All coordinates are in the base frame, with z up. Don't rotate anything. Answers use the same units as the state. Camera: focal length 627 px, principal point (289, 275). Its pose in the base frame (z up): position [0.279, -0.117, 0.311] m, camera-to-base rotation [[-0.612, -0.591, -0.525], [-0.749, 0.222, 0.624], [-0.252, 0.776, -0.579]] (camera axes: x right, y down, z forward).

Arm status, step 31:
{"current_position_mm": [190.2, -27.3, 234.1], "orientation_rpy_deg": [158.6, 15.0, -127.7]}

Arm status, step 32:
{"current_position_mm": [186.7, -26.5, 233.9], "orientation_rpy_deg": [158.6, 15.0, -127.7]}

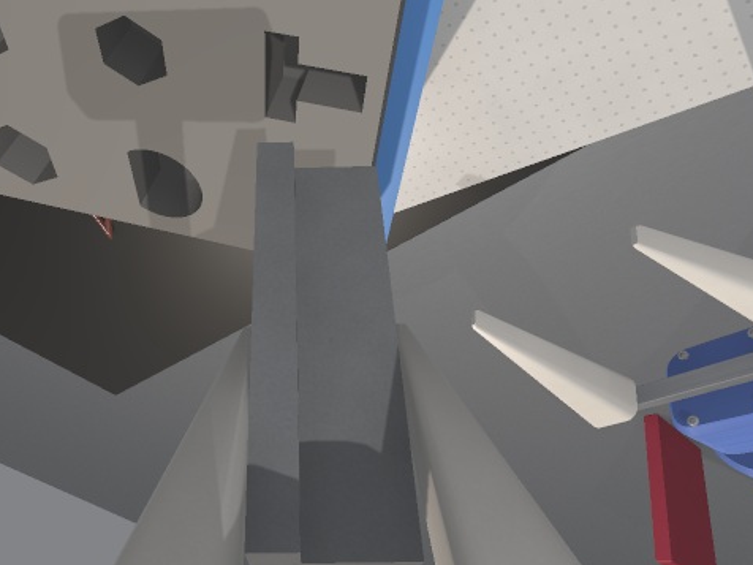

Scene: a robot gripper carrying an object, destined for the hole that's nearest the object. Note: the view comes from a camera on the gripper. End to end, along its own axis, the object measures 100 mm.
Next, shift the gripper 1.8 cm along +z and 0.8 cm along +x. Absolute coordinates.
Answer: [194.7, -26.5, 251.9]
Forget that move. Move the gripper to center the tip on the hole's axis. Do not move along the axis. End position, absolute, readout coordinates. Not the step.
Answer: [193.1, -17.0, 233.9]
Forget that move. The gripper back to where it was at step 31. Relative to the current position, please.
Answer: [3.5, -0.8, 0.2]
